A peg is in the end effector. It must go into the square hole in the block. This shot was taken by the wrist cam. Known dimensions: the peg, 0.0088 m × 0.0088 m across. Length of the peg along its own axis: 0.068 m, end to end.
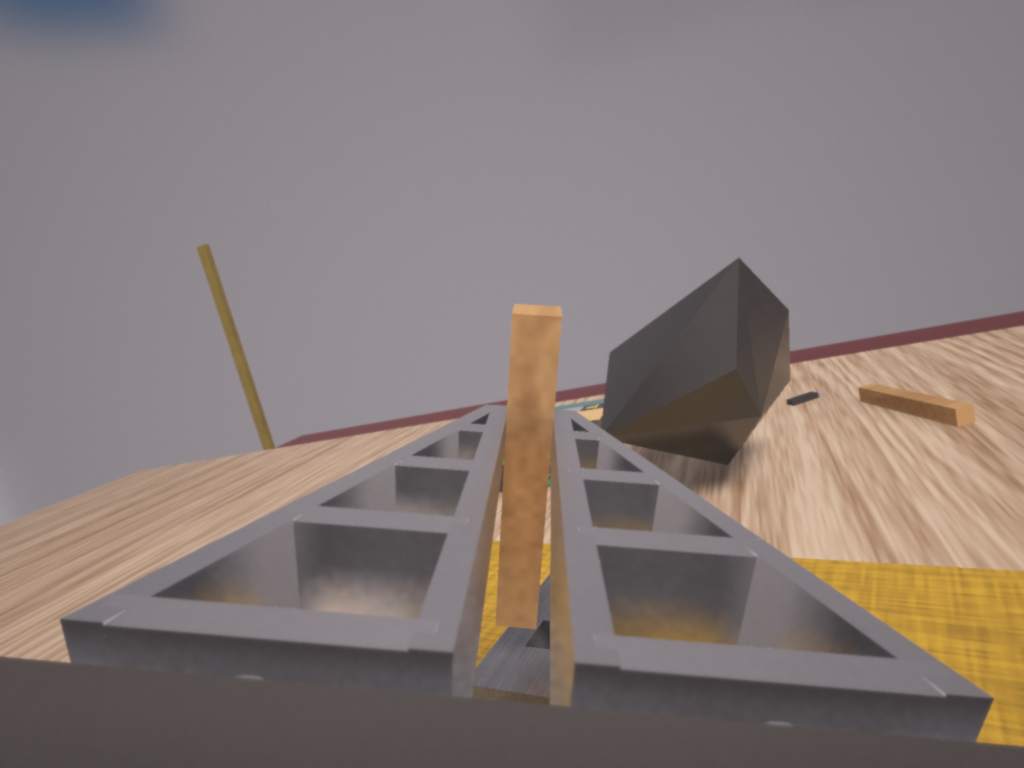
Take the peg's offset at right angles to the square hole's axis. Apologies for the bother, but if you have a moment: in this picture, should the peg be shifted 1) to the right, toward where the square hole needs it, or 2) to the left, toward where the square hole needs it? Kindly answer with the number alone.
1

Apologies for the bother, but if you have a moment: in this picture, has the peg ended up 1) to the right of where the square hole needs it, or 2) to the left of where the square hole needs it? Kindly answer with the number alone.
2

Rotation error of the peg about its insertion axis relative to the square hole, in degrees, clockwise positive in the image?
-25

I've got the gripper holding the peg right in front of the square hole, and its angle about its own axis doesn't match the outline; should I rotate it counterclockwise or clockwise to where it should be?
Rotate it 25° clockwise.

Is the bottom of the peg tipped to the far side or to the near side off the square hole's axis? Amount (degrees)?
far side, 12 deg

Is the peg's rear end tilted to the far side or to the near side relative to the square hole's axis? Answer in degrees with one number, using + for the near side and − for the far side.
12

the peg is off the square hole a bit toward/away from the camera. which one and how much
toward, 2.6 mm

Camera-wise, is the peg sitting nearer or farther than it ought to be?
nearer

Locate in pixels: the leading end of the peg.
[516, 613]

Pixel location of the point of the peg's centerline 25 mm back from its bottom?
[523, 515]

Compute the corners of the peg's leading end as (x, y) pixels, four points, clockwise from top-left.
[498, 598], [536, 601], [536, 629], [495, 625]

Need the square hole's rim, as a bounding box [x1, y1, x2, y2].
[524, 619, 581, 650]

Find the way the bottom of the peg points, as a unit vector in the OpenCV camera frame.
[-0.05, 0.94, 0.33]

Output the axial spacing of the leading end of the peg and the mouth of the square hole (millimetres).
9.0 mm

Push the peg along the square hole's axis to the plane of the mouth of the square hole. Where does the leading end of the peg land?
[526, 648]
